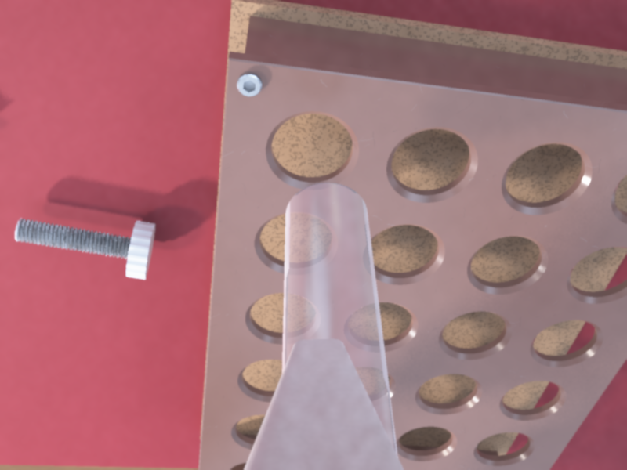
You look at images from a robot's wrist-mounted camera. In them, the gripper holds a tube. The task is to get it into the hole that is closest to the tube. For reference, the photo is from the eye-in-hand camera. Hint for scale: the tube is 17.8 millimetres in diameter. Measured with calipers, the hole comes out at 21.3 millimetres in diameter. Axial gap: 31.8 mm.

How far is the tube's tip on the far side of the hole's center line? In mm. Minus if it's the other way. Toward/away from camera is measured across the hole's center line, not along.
-5.0
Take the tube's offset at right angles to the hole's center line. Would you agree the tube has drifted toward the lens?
Yes
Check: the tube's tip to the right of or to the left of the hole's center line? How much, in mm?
right, 2.7 mm
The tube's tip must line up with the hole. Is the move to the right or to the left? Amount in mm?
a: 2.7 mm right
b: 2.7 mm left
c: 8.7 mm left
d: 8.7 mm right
b
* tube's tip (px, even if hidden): (326, 212)
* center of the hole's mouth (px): (312, 152)
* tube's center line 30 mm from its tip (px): (331, 313)
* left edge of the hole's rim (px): (271, 154)
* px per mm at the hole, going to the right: 3.9
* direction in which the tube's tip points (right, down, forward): [-0.03, -0.65, 0.76]
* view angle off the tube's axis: 38°
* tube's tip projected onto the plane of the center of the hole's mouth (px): (322, 135)
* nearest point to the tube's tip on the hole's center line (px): (314, 231)
